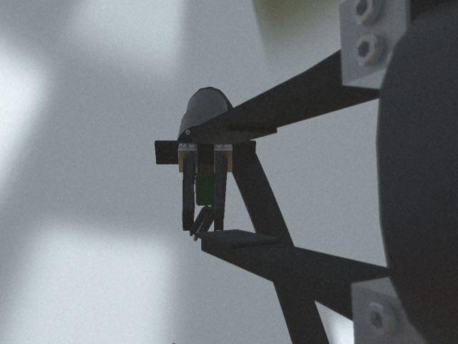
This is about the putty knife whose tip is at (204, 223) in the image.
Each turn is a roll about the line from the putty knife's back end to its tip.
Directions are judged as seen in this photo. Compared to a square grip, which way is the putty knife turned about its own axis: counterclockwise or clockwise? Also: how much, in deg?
clockwise, 29°
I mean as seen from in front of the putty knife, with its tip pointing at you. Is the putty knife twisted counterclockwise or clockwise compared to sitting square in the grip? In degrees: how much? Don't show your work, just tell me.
clockwise, 29°
